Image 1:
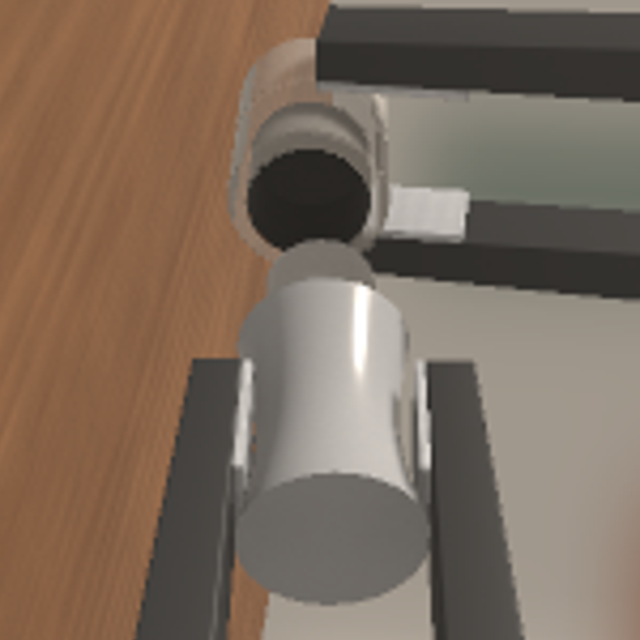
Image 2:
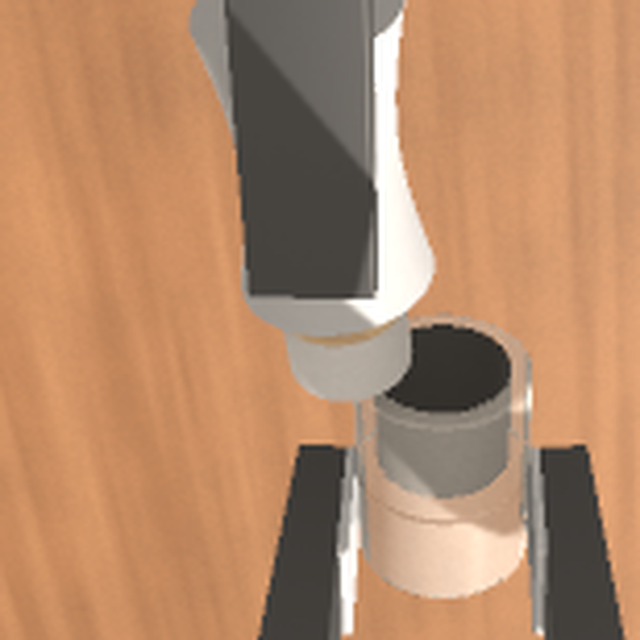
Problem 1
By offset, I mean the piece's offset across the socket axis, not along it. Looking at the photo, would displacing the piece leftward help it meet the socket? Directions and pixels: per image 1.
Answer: Yes
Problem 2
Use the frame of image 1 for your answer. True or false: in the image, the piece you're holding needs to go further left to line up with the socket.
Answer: True
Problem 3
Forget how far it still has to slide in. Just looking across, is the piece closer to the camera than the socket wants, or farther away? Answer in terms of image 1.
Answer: farther away
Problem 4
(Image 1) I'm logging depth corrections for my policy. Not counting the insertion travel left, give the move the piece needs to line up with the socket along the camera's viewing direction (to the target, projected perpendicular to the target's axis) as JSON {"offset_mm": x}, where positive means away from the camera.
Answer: {"offset_mm": -9}
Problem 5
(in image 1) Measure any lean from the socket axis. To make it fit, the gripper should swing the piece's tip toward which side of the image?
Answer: Right
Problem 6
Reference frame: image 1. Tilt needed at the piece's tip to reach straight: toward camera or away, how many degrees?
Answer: Away, 5°
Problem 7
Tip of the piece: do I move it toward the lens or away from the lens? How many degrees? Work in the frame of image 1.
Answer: Away from the lens, 5°
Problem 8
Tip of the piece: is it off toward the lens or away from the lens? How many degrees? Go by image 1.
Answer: Toward the lens, 5°
